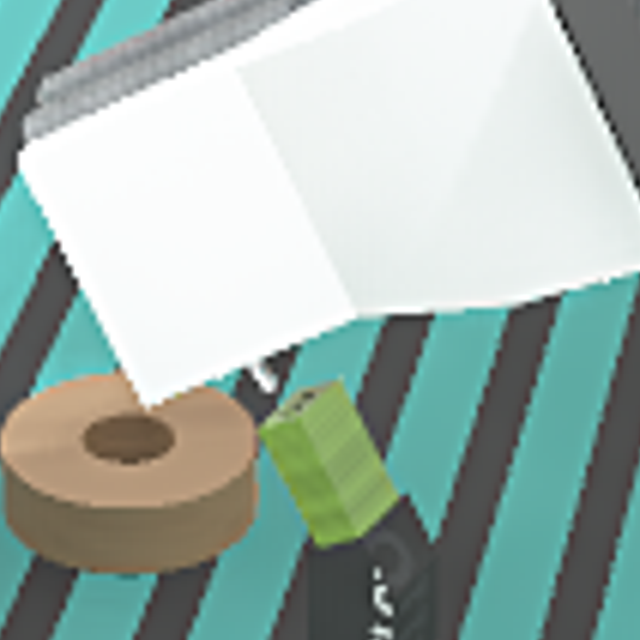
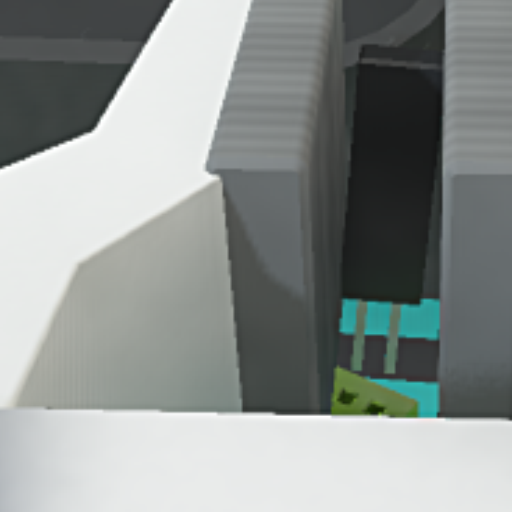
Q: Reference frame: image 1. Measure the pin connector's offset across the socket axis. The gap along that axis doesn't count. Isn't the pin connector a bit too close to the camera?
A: No
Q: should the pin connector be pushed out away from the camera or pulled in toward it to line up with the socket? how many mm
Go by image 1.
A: pulled in toward the camera, 1.2 mm
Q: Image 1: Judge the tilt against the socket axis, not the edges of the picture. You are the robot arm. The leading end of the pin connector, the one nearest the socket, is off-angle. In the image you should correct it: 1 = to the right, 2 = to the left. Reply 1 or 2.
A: 2
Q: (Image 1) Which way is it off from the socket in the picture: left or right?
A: Left
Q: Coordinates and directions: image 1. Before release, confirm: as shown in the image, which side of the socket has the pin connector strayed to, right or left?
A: Left
